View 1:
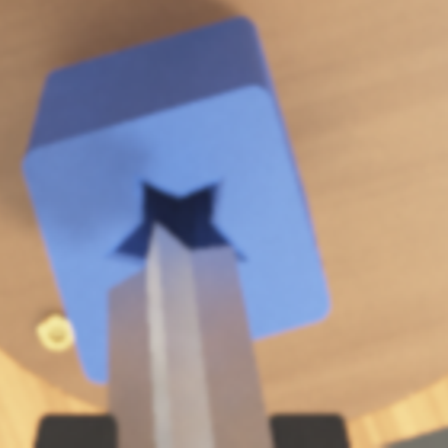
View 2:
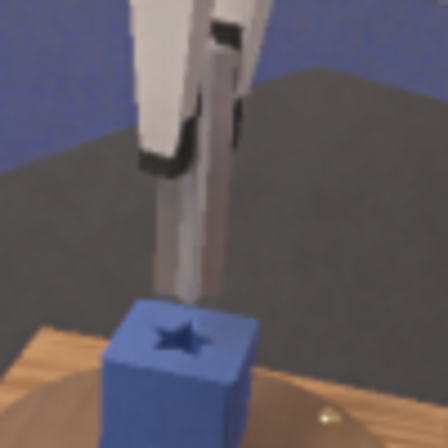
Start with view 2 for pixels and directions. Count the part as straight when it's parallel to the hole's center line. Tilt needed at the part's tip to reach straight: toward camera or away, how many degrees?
Toward, 2°
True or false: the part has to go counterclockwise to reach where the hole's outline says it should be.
True.
